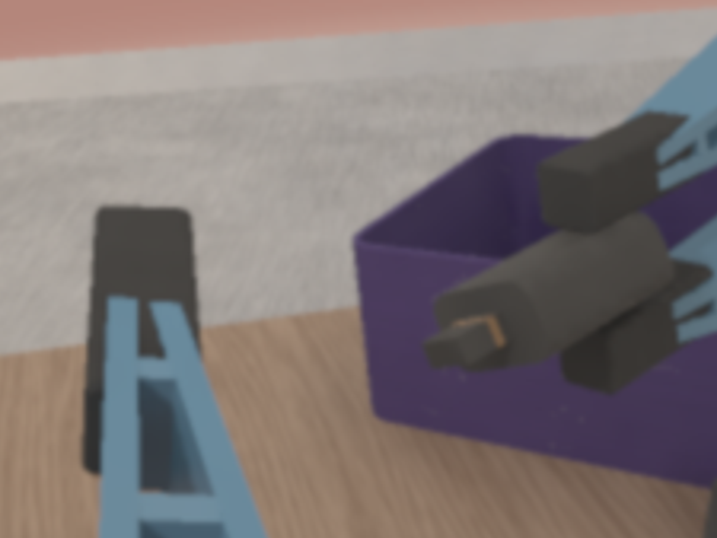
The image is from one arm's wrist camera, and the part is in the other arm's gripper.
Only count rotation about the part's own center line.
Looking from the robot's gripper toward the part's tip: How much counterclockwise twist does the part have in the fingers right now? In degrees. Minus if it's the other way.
-21

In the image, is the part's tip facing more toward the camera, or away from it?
toward

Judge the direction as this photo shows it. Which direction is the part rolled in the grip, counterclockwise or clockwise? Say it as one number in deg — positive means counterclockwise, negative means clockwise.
+21

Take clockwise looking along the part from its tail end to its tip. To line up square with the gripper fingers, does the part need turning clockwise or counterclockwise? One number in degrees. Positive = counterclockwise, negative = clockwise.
+21
